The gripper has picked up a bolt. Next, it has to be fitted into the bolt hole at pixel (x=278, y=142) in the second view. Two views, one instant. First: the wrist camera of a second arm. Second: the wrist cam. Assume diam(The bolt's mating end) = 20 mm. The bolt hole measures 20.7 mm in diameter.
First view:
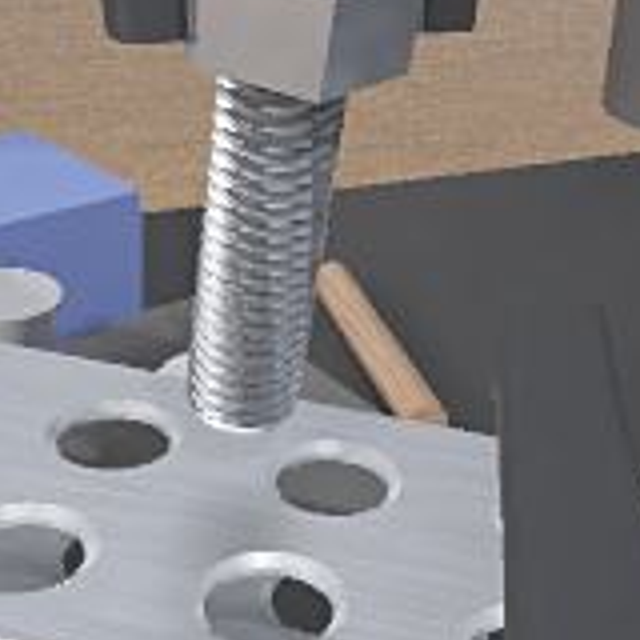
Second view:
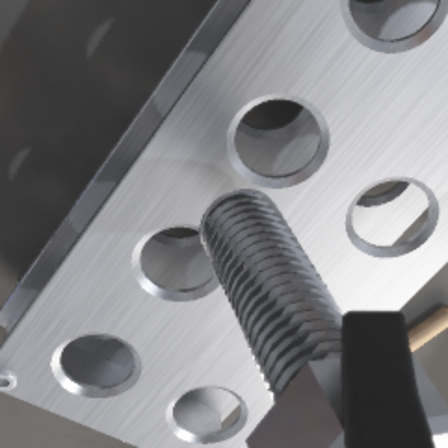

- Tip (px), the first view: (241, 399)
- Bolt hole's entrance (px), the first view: (333, 476)
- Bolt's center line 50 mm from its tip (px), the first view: (273, 156)
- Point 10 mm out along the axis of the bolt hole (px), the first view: (337, 429)
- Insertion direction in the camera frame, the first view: [-0.10, 0.86, 0.49]
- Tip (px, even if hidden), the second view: (239, 224)
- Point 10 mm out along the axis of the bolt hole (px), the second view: (282, 162)
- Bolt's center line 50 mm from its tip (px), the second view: (308, 355)
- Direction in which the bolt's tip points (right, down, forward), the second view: [-0.32, -0.59, 0.74]
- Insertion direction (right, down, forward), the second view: [-0.12, -0.62, 0.77]
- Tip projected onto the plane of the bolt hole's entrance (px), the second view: (236, 197)
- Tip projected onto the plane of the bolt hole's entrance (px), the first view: (239, 459)

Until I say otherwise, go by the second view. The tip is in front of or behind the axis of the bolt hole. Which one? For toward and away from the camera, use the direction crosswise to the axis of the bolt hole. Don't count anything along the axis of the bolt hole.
Behind

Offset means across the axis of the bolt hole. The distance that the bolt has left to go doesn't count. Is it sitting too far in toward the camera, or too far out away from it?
Too far out away from it

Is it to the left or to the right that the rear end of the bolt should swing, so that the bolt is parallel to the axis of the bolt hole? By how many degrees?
Left, 12°

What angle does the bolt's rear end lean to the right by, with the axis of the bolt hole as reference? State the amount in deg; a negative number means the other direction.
12
